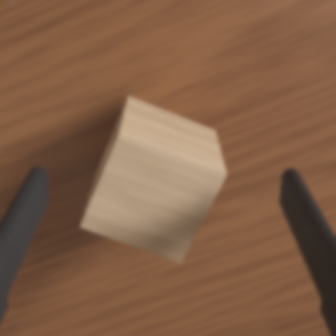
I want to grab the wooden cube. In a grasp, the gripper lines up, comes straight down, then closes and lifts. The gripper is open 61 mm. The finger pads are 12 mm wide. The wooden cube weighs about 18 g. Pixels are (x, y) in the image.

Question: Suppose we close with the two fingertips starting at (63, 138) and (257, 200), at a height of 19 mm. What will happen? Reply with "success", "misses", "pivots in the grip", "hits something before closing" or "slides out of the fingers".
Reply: success
